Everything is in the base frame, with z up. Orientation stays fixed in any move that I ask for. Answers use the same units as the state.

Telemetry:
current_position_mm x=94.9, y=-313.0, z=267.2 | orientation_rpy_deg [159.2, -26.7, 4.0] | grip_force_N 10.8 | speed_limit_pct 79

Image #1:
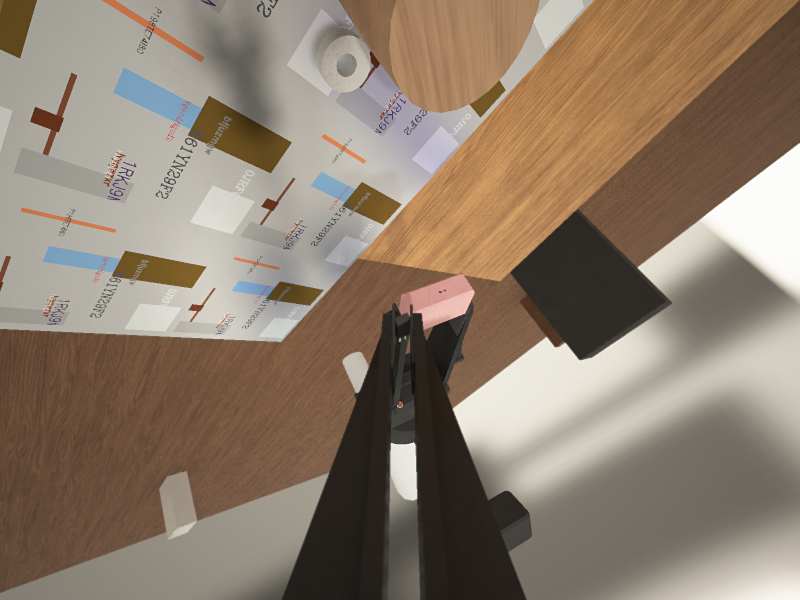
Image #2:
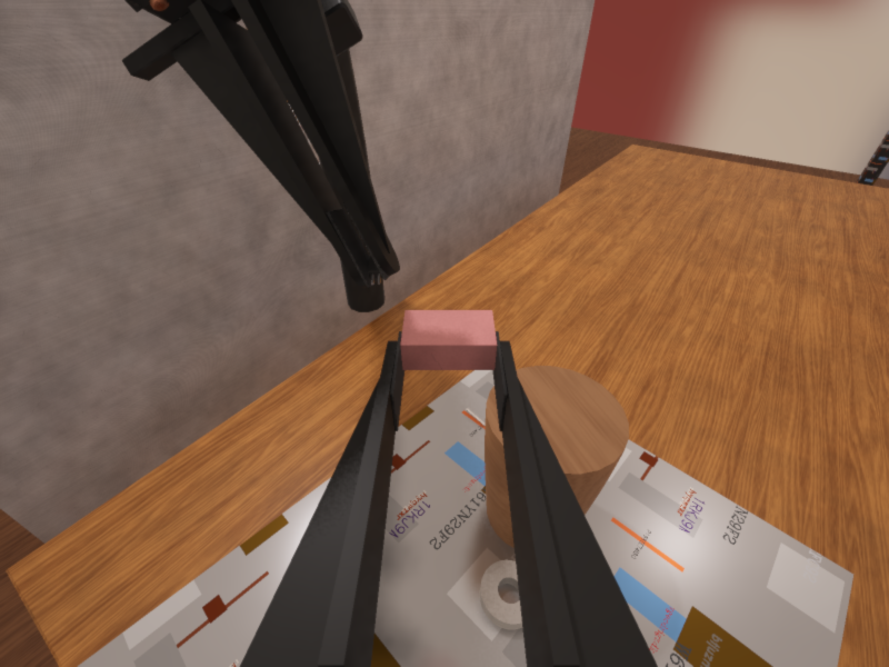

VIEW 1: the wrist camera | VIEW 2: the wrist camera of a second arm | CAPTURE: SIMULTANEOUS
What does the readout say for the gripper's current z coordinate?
267.2 mm
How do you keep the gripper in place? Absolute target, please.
x=94.9, y=-313.0, z=267.2
